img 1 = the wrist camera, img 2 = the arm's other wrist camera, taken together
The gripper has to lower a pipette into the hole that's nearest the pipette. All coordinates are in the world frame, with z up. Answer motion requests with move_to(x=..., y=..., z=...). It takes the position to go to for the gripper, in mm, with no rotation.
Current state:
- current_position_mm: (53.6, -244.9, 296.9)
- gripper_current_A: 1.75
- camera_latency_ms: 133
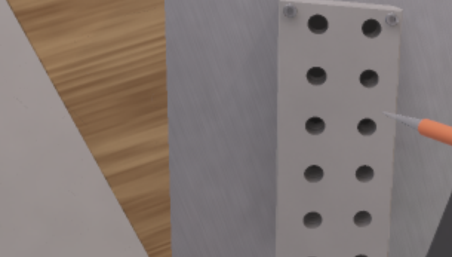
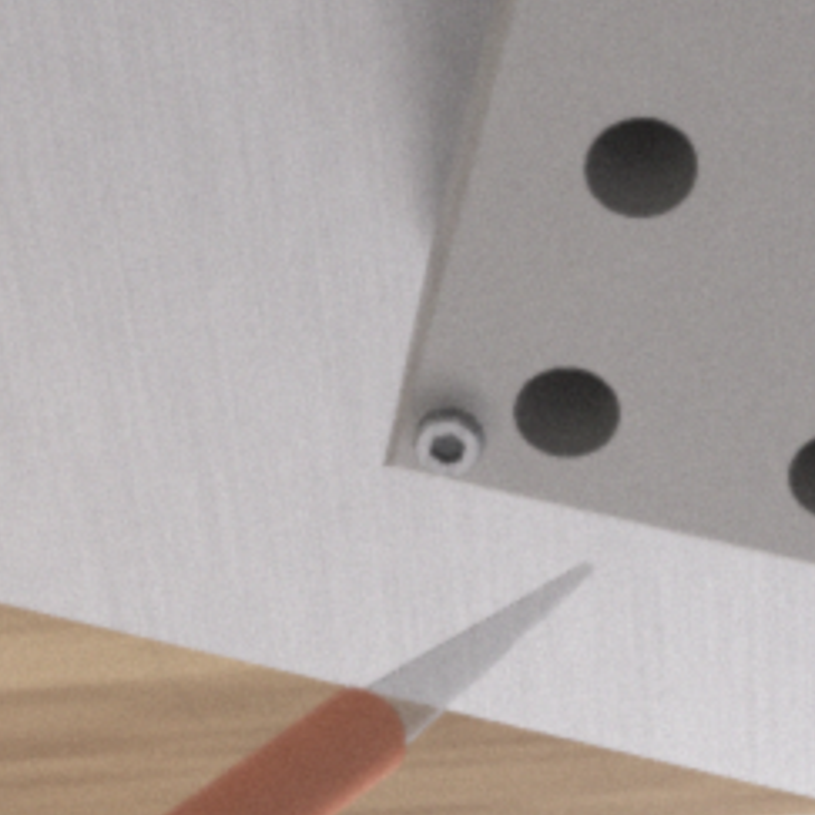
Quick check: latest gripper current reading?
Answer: 1.75 A

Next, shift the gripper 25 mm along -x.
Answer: move_to(x=28.6, y=-244.9, z=296.9)

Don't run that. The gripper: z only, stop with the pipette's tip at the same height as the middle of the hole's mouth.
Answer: move_to(x=53.6, y=-244.9, z=227.2)
